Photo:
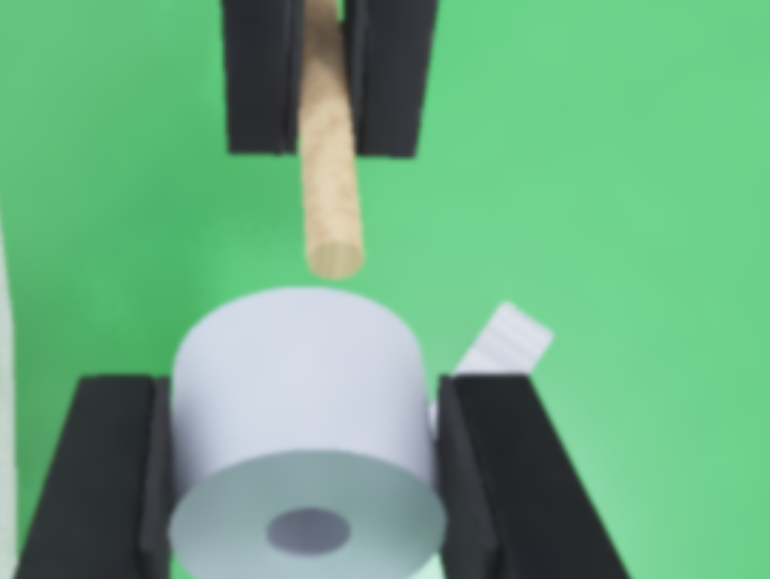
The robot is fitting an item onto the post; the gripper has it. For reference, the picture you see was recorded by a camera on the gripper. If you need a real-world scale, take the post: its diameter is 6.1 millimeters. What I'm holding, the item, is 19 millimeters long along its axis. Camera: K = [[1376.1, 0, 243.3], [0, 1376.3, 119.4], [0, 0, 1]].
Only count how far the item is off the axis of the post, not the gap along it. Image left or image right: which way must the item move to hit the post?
Image right
